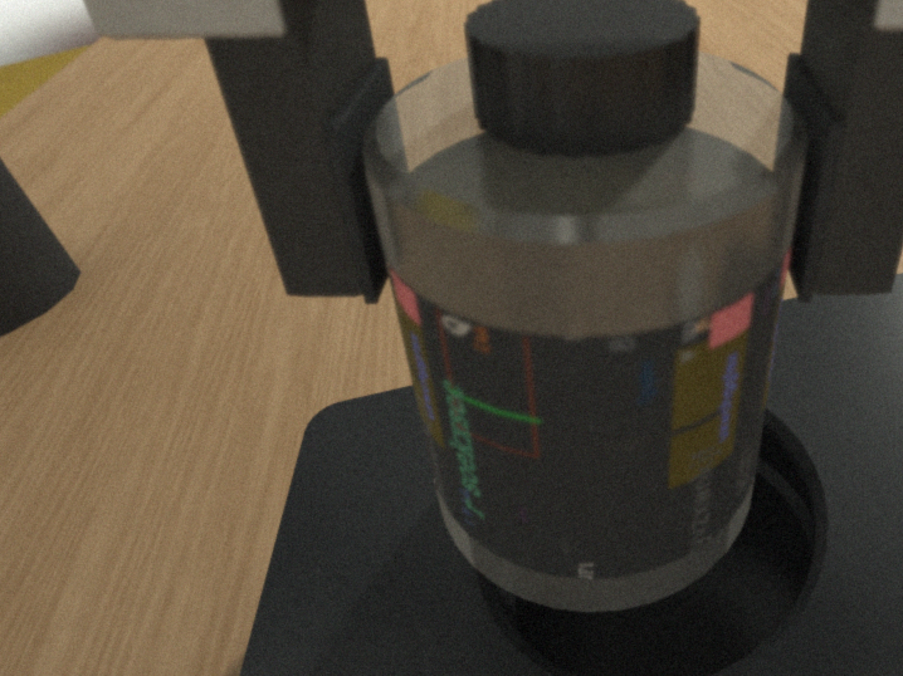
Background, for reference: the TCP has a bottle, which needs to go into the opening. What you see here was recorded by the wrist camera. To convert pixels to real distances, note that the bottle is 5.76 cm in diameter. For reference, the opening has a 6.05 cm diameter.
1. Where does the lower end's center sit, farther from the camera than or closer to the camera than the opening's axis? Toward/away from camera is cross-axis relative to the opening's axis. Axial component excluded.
farther

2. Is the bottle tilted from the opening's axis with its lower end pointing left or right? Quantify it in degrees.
left, 9°
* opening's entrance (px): (644, 505)
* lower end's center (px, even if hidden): (595, 464)
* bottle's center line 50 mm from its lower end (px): (589, 244)
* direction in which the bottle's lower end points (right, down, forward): [0.02, 0.83, 0.55]
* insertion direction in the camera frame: [0.18, 0.81, 0.55]
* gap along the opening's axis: 6.2 mm
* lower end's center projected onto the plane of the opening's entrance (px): (601, 485)
